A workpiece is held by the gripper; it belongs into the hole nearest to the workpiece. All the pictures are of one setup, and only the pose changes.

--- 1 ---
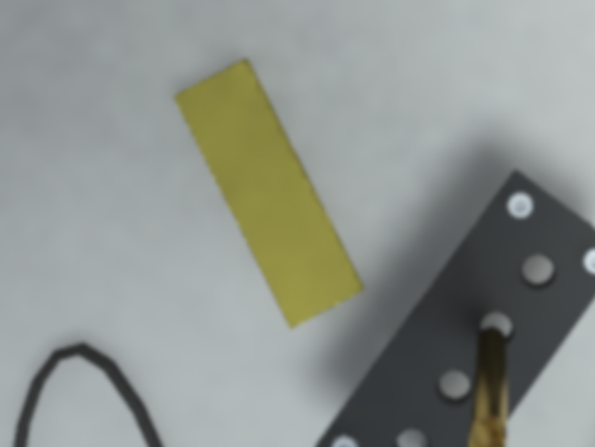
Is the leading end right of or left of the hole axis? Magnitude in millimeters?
Left, 1 mm

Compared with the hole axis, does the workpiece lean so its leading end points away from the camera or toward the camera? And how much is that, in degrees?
0.0°
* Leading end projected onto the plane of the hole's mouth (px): [491, 335]

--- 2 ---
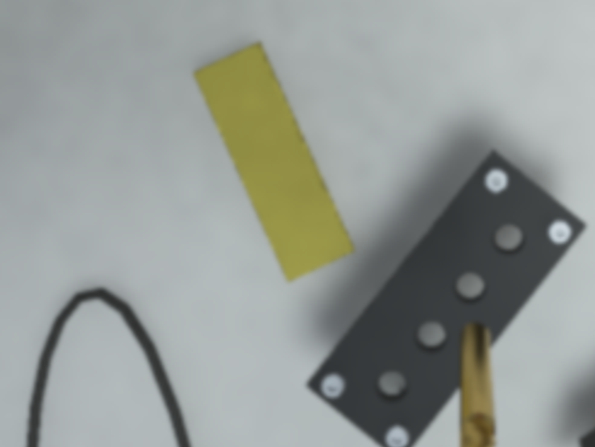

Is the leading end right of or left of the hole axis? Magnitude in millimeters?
Right, 2 mm

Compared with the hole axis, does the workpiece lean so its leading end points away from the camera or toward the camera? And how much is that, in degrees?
Toward, 0.4°
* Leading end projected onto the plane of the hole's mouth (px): [476, 284]
